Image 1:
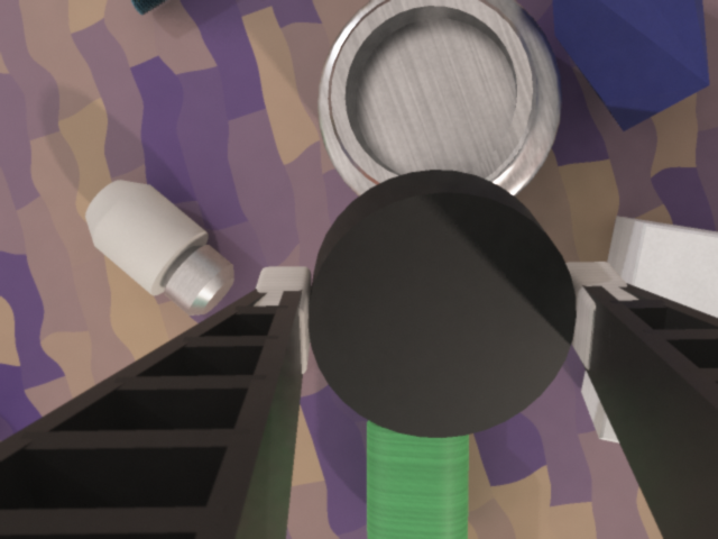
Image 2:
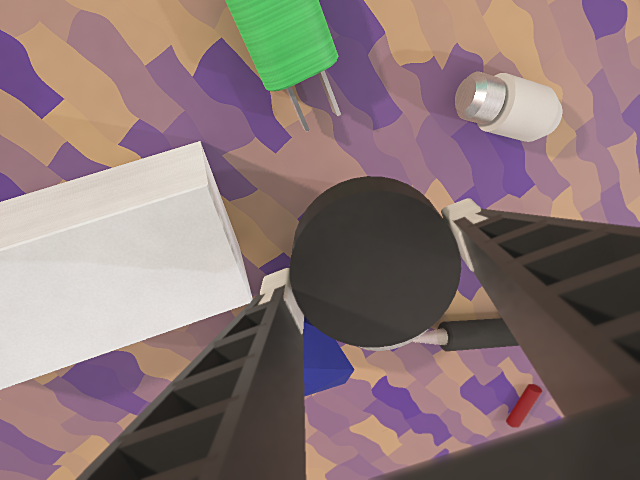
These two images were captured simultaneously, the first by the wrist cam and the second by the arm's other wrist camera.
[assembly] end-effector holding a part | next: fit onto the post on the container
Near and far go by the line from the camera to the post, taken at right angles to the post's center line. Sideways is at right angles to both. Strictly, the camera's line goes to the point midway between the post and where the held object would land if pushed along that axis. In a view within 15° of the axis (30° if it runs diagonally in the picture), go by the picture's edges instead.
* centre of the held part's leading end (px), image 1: [433, 287]
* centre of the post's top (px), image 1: [429, 94]
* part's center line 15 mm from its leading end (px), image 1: [441, 318]
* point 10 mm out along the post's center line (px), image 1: [424, 88]
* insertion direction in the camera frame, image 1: [0.18, -0.11, 0.98]
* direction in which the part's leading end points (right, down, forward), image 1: [0.00, -0.35, 0.94]
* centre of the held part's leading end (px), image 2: [369, 251]
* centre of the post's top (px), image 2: [394, 307]
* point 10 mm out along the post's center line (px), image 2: [405, 323]
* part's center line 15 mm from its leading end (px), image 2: [374, 271]
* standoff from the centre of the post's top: 13.6 mm
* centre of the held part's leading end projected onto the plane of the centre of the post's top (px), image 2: [355, 230]
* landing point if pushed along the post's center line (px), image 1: [438, 279]
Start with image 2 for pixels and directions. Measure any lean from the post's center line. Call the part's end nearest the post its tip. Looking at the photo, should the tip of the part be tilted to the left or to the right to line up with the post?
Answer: To the left.
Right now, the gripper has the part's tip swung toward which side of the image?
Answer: Right
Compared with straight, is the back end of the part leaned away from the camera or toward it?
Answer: Toward the camera
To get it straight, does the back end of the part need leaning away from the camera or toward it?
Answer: Away from the camera
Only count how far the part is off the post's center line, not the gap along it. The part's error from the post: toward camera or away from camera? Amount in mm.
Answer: Toward camera, 38.6 mm.
